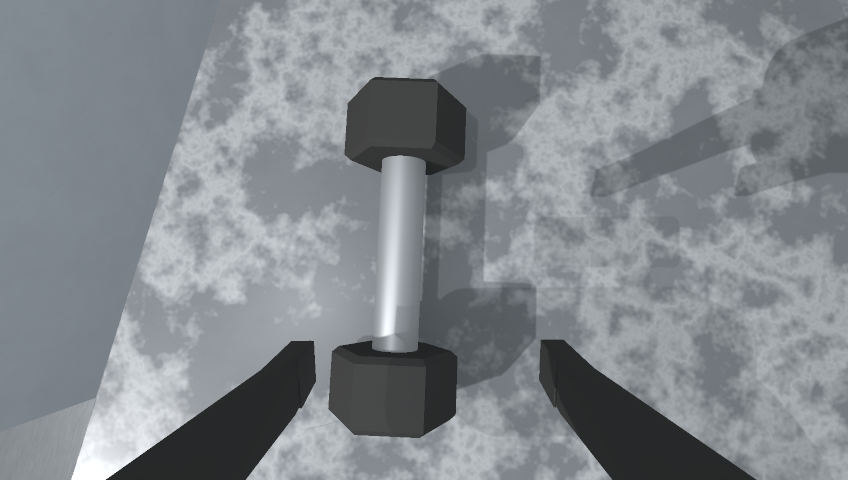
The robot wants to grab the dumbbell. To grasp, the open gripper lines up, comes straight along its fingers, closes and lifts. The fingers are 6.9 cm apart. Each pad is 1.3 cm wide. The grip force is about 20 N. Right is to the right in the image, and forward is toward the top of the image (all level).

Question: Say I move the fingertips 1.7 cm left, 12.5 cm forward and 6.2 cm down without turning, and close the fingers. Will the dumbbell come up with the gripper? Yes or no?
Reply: No

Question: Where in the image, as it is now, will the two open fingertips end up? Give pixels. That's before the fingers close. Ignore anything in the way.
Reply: (321, 73) and (463, 71)

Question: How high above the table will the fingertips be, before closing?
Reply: 5.8 cm

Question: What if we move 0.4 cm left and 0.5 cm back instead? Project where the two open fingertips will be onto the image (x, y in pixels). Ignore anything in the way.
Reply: (302, 376) and (527, 375)

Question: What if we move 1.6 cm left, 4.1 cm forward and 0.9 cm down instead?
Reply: (278, 233) and (480, 232)

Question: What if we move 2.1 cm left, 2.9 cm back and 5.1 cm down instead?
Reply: (295, 407) and (458, 406)

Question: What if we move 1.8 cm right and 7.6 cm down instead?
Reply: (393, 331) and (534, 330)

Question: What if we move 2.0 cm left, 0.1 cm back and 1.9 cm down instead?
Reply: (272, 353) and (467, 352)
